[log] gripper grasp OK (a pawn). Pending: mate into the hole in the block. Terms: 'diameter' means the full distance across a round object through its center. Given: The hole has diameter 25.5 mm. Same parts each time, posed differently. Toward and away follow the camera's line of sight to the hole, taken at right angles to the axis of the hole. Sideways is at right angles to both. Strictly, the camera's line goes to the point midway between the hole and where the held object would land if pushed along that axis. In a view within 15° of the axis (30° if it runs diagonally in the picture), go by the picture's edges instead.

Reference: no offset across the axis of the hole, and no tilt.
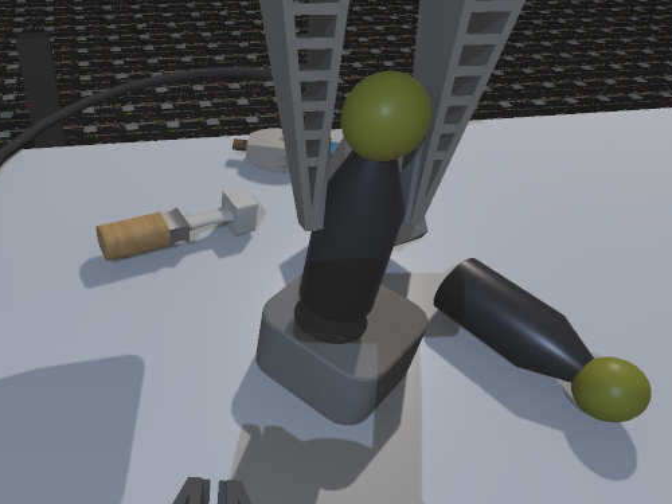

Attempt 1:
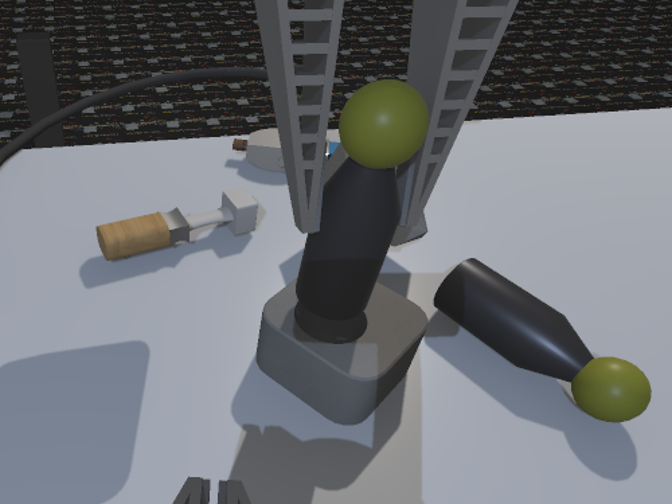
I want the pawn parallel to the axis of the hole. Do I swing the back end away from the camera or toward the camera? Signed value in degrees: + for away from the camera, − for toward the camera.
3
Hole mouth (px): [330, 316]
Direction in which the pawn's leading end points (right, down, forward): [-0.03, 0.68, 0.73]

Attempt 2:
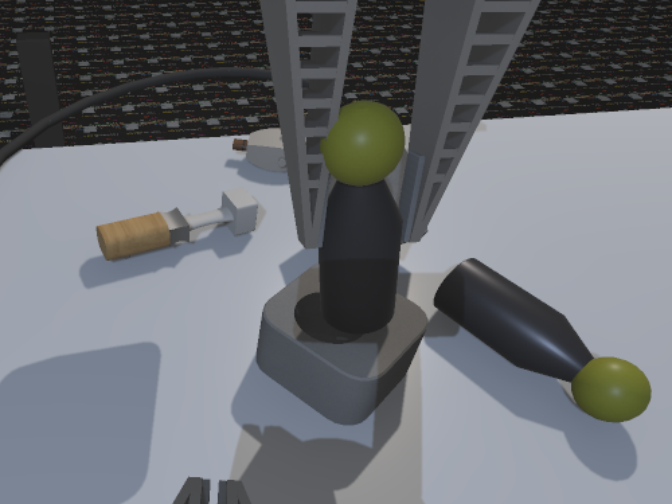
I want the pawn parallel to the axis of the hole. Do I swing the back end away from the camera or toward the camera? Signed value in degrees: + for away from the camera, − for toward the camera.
5
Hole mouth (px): [330, 316]
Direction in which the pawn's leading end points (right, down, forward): [0.18, 0.70, 0.69]

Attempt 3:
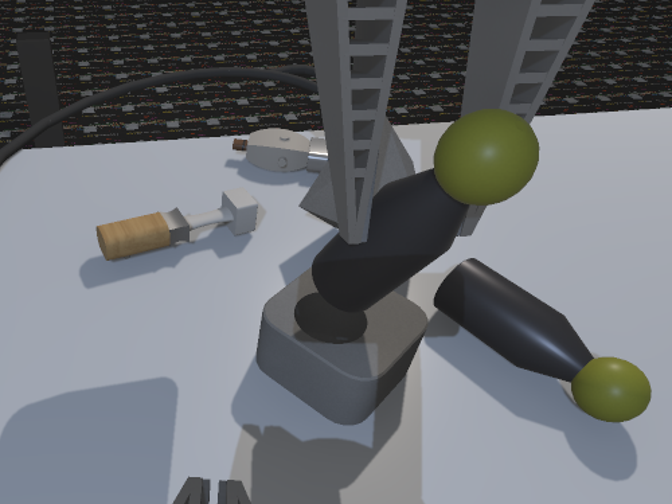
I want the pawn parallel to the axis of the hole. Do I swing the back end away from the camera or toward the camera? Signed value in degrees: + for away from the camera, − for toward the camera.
14
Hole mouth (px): [330, 316]
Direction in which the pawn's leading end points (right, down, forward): [-0.29, 0.42, 0.86]

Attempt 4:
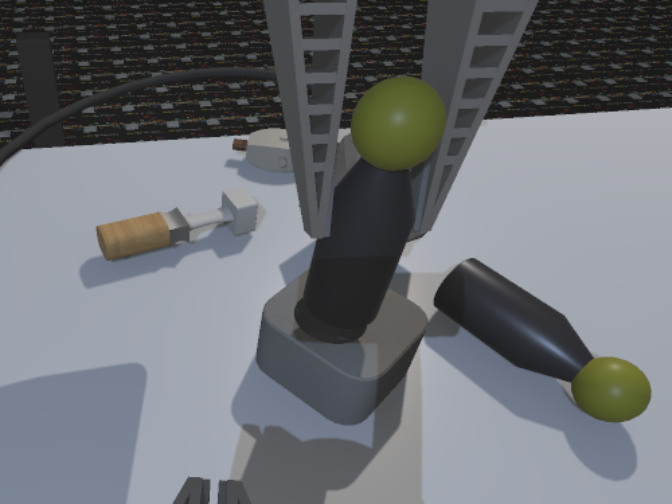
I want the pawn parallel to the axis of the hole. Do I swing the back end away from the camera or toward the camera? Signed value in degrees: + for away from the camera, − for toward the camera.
2
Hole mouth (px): [330, 316]
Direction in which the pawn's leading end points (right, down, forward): [-0.03, 0.69, 0.72]
